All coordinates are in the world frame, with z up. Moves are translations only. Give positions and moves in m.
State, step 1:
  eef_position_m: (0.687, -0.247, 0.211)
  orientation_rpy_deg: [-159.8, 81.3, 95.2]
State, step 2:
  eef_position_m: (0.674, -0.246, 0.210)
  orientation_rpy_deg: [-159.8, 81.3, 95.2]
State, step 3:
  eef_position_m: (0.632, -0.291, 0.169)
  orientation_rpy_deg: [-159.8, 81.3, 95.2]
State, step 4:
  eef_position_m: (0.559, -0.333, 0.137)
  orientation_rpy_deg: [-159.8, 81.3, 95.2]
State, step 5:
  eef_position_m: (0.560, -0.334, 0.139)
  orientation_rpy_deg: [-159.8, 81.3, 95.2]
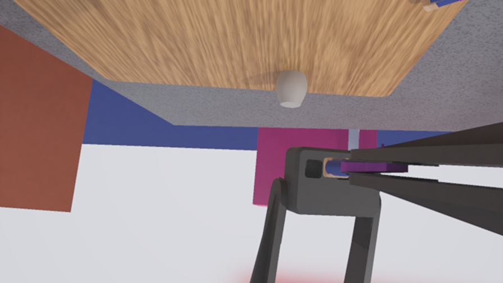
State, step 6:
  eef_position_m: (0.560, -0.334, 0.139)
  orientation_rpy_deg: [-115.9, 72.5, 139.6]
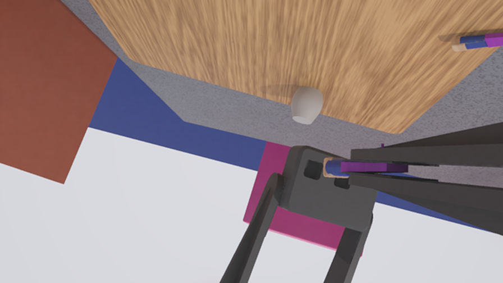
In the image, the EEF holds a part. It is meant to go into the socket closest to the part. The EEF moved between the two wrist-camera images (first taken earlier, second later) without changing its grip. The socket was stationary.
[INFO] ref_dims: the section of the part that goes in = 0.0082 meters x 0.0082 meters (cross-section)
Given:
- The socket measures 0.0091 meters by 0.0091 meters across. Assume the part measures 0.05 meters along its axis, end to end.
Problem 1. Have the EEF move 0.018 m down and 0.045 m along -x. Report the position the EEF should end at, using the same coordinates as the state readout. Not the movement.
(0.515, -0.334, 0.121)
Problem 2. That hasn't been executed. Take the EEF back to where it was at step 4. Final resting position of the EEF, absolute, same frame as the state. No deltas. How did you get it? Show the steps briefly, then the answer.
Now at (0.560, -0.334, 0.139)
Move by (-0.001, 0.001, -0.002)
x: 0.560 - 0.001 = 0.559
y: -0.334 + 0.001 = -0.333
z: 0.139 - 0.002 = 0.137
So: (0.559, -0.333, 0.137)
